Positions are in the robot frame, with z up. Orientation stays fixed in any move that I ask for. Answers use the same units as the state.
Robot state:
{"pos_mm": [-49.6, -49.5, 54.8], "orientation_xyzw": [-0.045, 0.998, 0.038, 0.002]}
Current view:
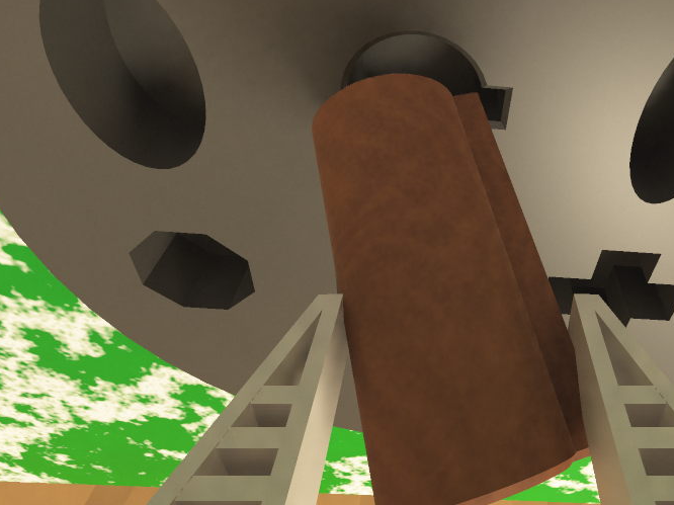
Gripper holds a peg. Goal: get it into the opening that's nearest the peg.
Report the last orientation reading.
[-0.045, 0.998, 0.038, 0.002]
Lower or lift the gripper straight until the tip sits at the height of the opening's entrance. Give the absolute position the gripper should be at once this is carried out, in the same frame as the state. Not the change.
[-49.6, -49.5, 48.5]
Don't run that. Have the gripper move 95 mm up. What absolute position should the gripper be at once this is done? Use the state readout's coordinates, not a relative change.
[-49.6, -49.5, 149.8]
